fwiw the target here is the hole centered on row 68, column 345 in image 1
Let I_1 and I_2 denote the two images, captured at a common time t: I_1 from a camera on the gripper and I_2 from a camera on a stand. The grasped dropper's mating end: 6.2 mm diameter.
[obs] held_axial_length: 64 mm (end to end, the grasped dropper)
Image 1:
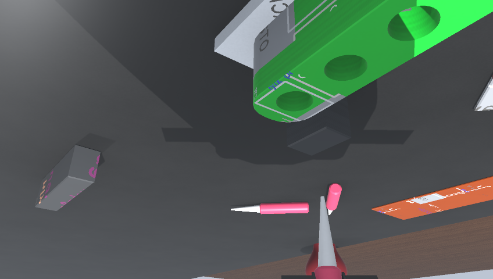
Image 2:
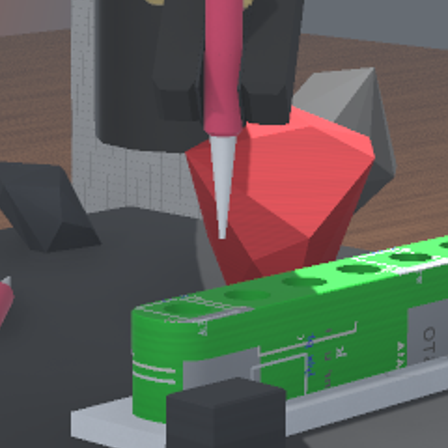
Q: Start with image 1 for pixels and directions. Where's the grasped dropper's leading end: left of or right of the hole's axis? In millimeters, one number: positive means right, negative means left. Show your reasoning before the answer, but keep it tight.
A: Tip at [322, 196], hole at [345, 68]
Gap along the axis ≈ 23.1 mm
Pushed straight in, it lands at [318, 139]
Its miss has a component of 32.6 px left
Scale that way ≈ 3.07 px/mm
Offset = 32.6 / 3.07 = 10.6 mm
Answer: -10.6
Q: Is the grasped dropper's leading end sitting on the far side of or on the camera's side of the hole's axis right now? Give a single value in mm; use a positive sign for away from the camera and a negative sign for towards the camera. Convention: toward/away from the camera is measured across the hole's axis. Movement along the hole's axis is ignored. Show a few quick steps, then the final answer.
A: Image 1: tip at [322, 196], hole at [345, 68]
Image 2: tip at [222, 238], hole at [247, 294]
Let g be the gap along the axis, d the offset away from image 1's camera, and s the offset to the right in image 1
s ≈ -10.6 mm
In image 1 it looks 43.5 mm out along the axis: 0.81 g + 0.59 d + 0.03 s = 43.5
In image 2 it looks 13.1 mm out along the axis: 0.98 g - 0.22 d + 0.02 s = 13.1
Solving: g = 23.1 mm, d = 42.5 mm
Answer: 42.5
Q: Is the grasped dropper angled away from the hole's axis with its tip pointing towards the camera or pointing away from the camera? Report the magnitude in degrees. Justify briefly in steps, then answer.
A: If it were straight, the grasped dropper would be seen about 71° from end-on
It's seen about 71° from end-on
Its rear end leans 71 - 71 = 0°
Answer: 0°
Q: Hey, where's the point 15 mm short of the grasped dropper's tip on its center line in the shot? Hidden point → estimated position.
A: [325, 238]
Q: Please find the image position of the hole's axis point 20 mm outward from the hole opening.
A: [352, 130]
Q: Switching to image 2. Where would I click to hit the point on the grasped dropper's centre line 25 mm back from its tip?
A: [223, 131]
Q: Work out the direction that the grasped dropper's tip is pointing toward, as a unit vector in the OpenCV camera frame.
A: [0.00, 0.96, 0.27]
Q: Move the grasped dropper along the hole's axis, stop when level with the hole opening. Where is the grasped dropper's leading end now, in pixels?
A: [221, 335]
